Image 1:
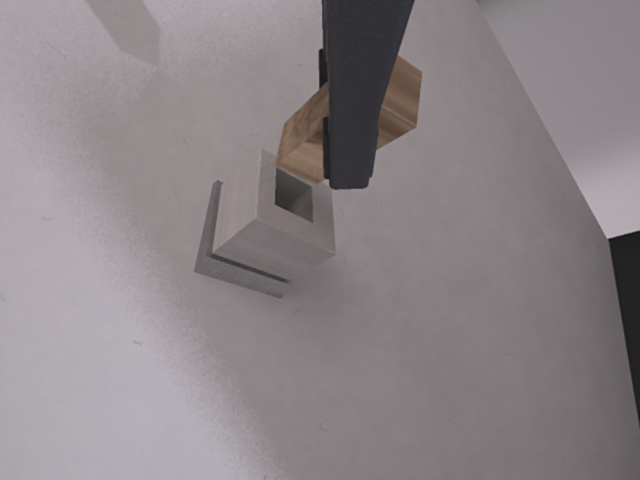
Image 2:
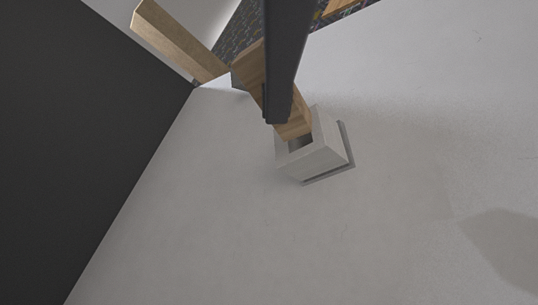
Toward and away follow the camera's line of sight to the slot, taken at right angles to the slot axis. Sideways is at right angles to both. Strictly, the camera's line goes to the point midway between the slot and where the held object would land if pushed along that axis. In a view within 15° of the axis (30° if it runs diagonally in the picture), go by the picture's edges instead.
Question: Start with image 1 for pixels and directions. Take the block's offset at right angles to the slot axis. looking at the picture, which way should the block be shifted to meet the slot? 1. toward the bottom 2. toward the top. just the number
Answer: 1

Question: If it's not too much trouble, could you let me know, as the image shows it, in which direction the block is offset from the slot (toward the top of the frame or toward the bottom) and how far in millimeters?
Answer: Toward the top of the frame, 11.1 mm

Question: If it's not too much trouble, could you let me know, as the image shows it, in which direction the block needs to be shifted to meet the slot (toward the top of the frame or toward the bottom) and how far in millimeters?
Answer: Toward the bottom of the frame, 11.1 mm

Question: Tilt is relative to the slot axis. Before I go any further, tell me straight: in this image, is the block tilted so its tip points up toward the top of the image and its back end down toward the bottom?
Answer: Yes

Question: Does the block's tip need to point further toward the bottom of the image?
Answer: Yes

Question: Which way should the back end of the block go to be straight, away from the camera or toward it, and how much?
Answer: Away from the camera, 20.9 degrees.

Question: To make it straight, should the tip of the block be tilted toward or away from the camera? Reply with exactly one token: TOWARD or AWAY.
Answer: TOWARD

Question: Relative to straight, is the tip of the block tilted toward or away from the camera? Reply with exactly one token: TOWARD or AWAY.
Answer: AWAY
